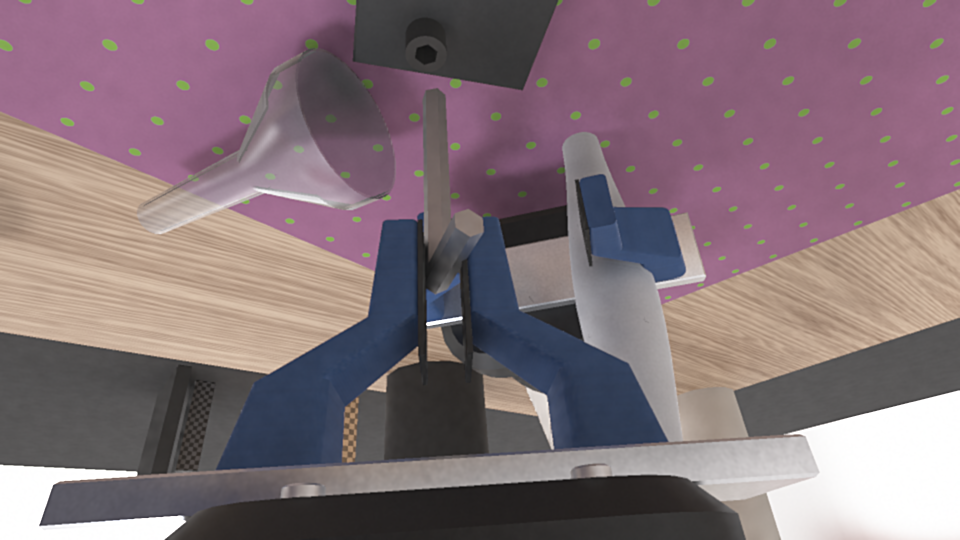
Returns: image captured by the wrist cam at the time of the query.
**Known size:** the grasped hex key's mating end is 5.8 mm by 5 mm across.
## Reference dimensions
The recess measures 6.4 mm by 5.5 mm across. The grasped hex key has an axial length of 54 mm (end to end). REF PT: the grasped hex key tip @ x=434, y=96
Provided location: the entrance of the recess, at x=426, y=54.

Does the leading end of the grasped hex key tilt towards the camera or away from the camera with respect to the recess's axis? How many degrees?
Towards, 1°
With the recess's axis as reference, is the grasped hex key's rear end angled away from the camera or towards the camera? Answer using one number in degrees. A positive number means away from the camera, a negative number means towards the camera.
+1
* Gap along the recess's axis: 15.8 mm
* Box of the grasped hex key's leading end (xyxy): [423, 87, 445, 104]
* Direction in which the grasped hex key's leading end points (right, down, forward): [-0.07, -0.85, 0.52]
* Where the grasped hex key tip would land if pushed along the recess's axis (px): x=432, y=55
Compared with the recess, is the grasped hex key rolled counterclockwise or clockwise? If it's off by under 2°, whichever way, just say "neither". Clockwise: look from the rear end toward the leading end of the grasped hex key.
Clockwise
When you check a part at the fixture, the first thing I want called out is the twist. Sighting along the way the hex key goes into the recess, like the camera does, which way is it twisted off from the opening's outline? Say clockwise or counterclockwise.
clockwise
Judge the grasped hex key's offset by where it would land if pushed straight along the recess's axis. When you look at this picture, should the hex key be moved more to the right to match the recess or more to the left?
left
